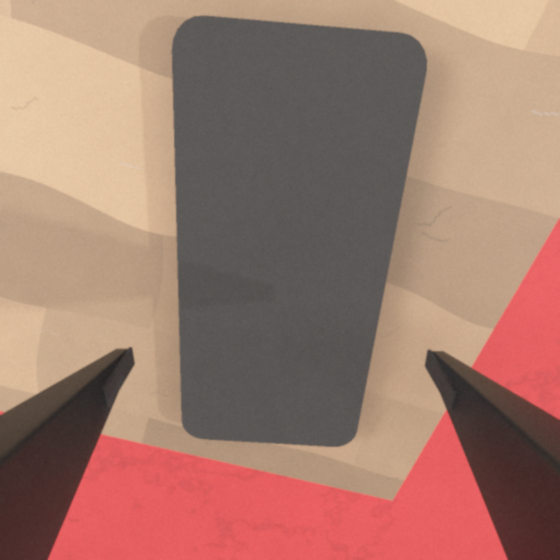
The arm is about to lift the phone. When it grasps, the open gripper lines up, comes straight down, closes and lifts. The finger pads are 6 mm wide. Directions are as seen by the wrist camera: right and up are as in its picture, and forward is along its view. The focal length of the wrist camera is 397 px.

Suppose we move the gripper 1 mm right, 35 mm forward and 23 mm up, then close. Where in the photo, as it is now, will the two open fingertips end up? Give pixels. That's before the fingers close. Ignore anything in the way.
(169, 275) and (392, 277)

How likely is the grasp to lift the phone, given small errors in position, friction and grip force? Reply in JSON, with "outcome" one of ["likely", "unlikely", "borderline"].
{"outcome": "likely"}
